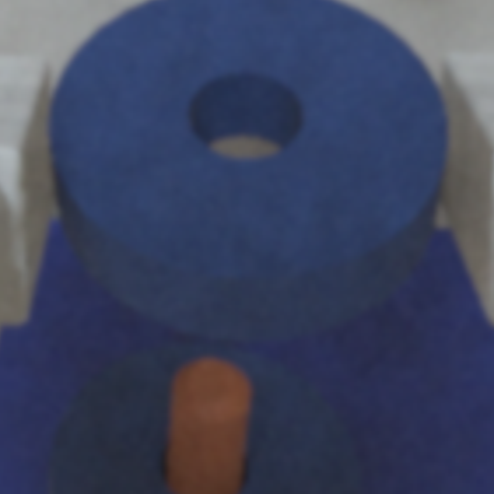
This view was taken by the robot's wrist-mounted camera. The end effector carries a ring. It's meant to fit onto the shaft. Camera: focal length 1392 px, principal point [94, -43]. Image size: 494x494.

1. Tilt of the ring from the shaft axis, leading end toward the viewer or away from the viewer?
away
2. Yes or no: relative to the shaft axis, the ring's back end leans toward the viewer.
yes
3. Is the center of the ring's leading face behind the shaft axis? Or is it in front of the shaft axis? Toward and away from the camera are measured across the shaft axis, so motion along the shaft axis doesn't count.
in front
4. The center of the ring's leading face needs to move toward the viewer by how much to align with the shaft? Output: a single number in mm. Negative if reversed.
-3.8
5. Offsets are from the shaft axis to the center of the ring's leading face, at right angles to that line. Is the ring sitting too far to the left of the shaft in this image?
No
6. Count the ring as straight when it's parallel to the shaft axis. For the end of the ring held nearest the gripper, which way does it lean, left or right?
left
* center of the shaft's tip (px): [212, 381]
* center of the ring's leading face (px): [244, 178]
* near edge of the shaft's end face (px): [210, 401]
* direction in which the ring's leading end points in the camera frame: [0.06, 0.75, 0.65]
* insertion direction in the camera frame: [-0.02, 0.83, 0.56]
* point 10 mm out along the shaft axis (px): [217, 335]
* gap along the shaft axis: 44.5 mm
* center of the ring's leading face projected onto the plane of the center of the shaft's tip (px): [221, 403]
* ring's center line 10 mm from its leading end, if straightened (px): [250, 119]
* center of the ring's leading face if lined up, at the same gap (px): [234, 157]
